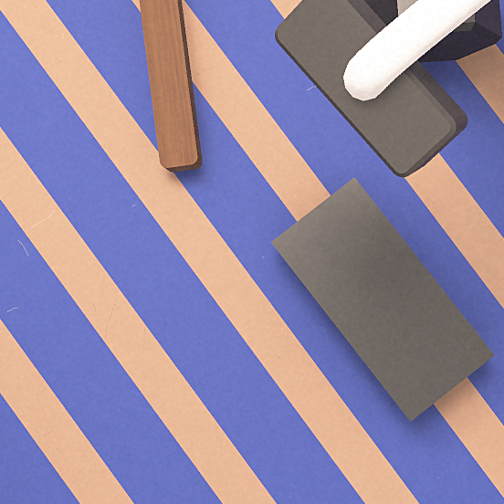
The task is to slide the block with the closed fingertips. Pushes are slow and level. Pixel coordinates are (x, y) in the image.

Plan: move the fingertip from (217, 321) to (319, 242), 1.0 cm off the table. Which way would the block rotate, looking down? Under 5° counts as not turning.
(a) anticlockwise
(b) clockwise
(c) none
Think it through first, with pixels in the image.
In the image, it goes mostly right.
The center of mass is at (381, 298).
The push's line passes above the center of mass.
Pushing right, above the center of mass, turns it clockwise.
Answer: b
